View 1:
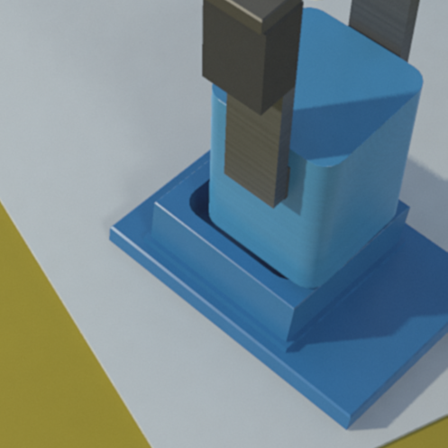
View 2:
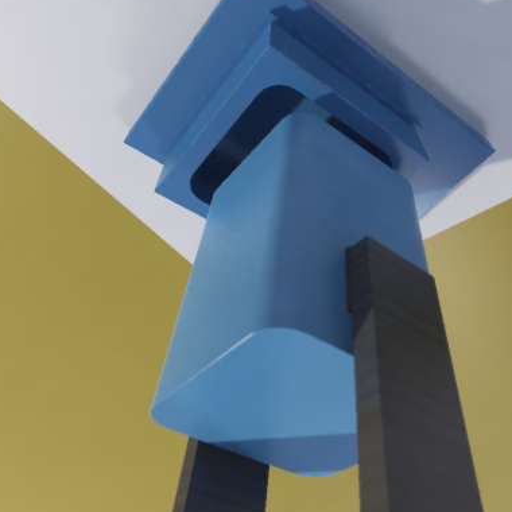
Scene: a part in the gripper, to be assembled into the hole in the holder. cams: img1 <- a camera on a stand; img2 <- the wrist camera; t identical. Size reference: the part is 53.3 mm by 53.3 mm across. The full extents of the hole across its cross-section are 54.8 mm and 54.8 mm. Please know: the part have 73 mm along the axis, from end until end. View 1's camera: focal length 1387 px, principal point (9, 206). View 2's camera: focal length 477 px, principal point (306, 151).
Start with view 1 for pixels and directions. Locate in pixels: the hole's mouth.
(282, 204)
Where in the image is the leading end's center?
(302, 209)
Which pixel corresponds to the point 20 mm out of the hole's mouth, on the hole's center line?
(289, 170)
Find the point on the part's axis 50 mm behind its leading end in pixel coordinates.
(311, 126)
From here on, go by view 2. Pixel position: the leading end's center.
(311, 195)
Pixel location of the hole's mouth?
(290, 177)
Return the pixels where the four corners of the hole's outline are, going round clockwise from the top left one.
(274, 74), (402, 164), (303, 256), (180, 189)
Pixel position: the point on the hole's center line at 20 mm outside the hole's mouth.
(291, 215)
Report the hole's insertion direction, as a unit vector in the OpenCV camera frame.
[-0.04, -0.54, 0.84]
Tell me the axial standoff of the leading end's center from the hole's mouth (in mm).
4.2 mm
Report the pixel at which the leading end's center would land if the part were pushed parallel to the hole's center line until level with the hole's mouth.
(310, 188)
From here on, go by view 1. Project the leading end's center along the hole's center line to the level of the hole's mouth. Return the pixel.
(300, 216)
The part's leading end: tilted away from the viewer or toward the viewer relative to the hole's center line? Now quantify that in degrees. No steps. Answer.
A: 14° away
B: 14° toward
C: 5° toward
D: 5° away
D
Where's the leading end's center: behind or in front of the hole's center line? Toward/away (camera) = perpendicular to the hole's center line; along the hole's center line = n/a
In front
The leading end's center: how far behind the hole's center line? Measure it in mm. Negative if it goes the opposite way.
-4.1
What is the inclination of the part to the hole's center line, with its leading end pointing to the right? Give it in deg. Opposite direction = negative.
4
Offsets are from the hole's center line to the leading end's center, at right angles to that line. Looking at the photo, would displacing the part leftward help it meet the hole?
Yes
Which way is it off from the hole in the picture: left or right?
Right
